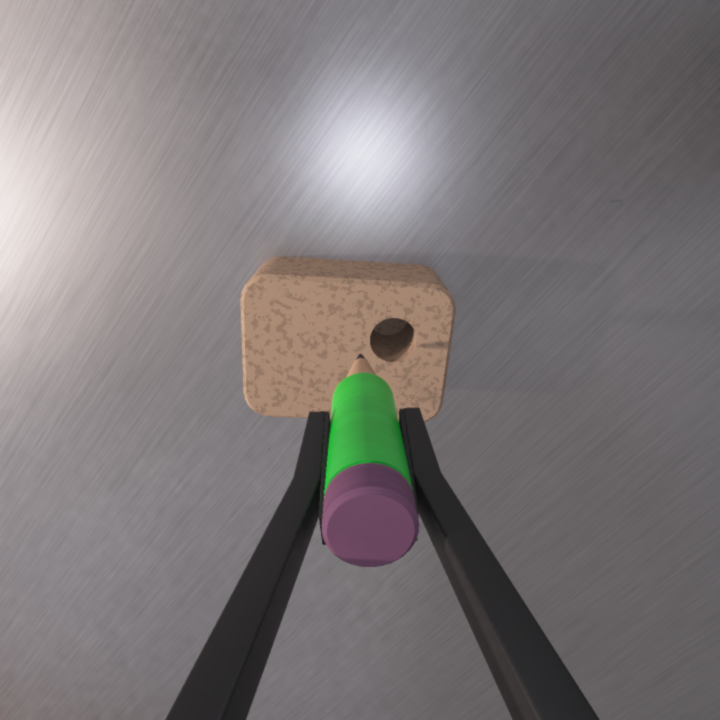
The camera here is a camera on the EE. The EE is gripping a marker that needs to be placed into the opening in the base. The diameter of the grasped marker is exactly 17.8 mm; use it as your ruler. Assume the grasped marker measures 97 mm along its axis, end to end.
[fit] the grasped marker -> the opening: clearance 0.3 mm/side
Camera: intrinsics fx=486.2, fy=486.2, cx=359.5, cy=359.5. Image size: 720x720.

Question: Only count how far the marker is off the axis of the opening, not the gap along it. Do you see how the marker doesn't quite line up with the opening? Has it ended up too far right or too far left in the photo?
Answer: It's ended up too far left.

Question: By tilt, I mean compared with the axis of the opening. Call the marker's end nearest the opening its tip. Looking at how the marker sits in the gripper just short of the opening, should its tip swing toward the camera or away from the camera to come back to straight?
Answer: Its tip should swing 3° toward the camera.

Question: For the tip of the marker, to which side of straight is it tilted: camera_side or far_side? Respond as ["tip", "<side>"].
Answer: ["tip", "far_side"]
